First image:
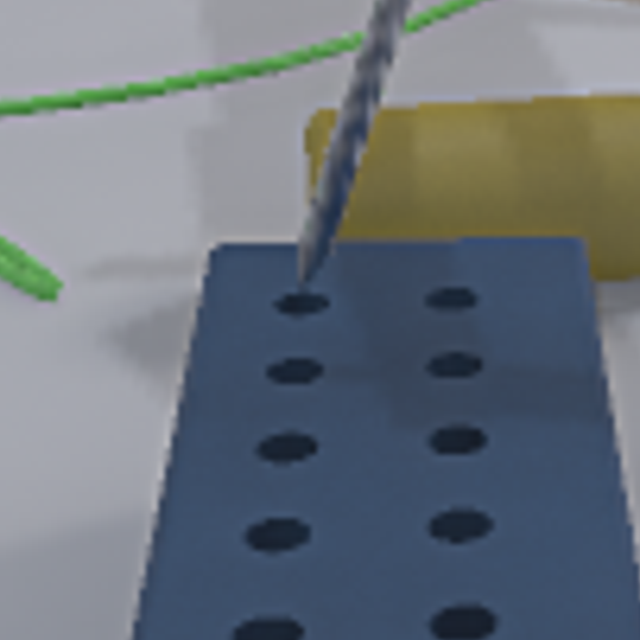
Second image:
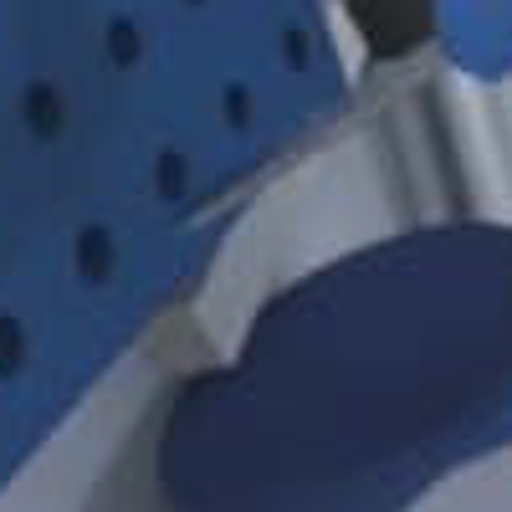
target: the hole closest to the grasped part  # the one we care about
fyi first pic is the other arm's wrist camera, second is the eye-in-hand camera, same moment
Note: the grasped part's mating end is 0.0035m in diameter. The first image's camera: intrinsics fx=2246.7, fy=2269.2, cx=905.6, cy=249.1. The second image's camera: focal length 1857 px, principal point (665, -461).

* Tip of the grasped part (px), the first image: (301, 287)
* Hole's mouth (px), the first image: (294, 371)
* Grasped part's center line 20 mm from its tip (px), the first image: (354, 123)
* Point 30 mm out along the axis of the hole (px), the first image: (279, 105)
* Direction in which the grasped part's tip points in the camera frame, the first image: [-0.38, 0.84, 0.40]
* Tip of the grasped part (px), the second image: (164, 233)
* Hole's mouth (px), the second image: (95, 254)
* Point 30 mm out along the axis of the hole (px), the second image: (340, 207)
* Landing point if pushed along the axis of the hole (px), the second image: (88, 247)
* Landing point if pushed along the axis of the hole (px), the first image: (306, 368)
